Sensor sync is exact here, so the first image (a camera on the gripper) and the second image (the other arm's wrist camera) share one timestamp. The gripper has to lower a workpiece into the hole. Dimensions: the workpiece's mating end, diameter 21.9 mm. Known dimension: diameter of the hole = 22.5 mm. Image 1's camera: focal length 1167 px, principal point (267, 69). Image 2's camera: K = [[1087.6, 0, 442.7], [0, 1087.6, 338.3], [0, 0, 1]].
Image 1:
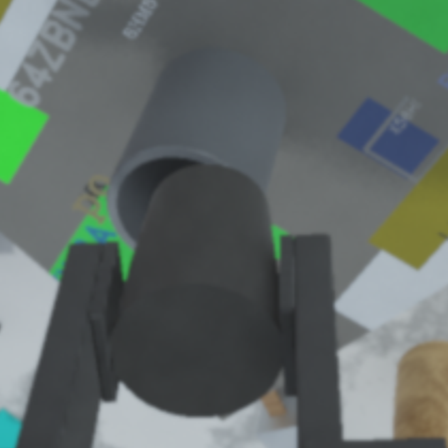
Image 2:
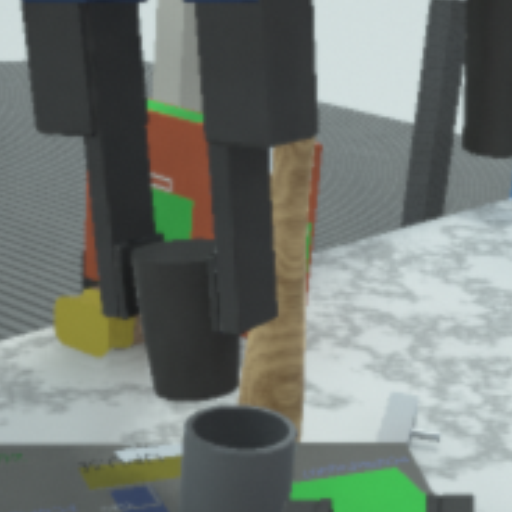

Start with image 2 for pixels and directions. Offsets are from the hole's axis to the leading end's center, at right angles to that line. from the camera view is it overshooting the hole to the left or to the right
to the left
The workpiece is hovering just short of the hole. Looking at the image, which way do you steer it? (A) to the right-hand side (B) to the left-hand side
A
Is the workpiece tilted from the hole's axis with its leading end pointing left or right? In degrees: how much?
Right, 8°
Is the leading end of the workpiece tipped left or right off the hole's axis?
Right
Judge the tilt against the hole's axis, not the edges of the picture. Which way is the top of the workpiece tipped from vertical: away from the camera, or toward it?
away
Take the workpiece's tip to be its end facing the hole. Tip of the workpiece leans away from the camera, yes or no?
No
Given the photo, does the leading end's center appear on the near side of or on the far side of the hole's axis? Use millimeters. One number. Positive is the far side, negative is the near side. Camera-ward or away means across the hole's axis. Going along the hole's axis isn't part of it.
-2.0
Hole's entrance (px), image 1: (181, 212)
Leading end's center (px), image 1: (209, 215)
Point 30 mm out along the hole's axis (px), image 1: (136, 334)
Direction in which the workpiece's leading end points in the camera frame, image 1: [0.01, -0.47, 0.88]
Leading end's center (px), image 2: (197, 387)
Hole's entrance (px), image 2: (241, 427)
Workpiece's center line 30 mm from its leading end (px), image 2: (186, 258)
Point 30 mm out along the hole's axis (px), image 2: (250, 306)
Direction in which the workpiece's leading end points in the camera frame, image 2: [0.01, 0.95, 0.31]
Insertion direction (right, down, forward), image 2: [-0.14, 0.93, 0.34]
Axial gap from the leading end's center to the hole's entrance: 10.5 mm
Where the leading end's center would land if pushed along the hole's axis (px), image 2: (194, 428)
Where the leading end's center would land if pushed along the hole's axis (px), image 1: (222, 177)
